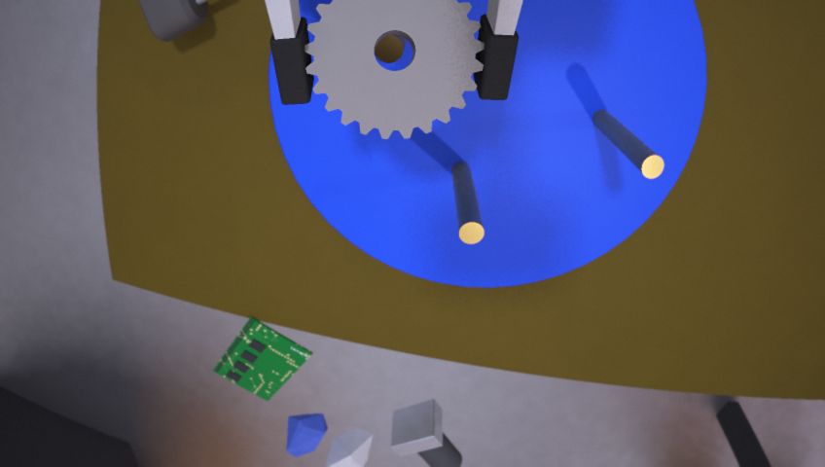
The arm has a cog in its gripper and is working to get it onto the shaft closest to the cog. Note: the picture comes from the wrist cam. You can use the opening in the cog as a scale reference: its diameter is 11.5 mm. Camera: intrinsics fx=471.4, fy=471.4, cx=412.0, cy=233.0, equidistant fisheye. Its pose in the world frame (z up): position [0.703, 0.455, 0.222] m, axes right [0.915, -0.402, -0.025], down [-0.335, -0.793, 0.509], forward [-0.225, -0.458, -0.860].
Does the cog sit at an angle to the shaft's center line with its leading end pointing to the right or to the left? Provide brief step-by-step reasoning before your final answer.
Leading end at [393, 53]
10 mm back along its center line: [394, 51]
If it were straight, that would be at [391, 58]
The difference has a component of 3.0 px to the right
At about 3.56 px/mm, that's 3.0 / 3.56 = 0.8 mm
Its tail end leans asin(0.8 / 10) = 5° that way, so its leading end points to the left
Final answer: left
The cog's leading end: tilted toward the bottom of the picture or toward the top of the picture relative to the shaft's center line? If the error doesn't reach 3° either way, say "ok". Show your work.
Leading end at [393, 53]
10 mm back along its center line: [394, 51]
If it were straight, that would be at [391, 58]
The difference has a component of 7.1 px toward the top of the picture
At about 3.44 px/mm, that's 7.1 / 3.44 = 2.1 mm
Its tail end leans asin(2.1 / 10) = 12° that way, so its leading end points toward the bottom of the picture
Final answer: down
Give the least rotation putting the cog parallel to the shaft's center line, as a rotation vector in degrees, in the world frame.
[9, -9, 0]
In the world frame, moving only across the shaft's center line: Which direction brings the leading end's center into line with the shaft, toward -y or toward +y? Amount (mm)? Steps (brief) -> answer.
Move to the right ≈ -2.2 mm, along [0.92, -0.40, 0.00]
Move toward the bottom of the picture ≈ 0.0 mm, along [-0.40, -0.92, 0.00]
y: -2.2 × -0.4 + 0.0 × -0.92 = 0.9 mm
Final answer: +y, 0.9 mm
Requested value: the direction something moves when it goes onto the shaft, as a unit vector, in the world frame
[0.00, 0.00, -1.00]
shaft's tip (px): [388, 48]
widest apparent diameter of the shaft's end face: 30 px
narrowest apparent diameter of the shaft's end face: 29 px
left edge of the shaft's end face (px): [373, 49]
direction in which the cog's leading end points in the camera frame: [-0.06, -0.32, 0.95]
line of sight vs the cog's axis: 3°
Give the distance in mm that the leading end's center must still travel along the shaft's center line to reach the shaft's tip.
Can't tell exactly from nearly end-on: about 2 to 19 mm. A side view would help.
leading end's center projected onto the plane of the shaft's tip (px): [395, 48]
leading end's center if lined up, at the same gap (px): [386, 53]
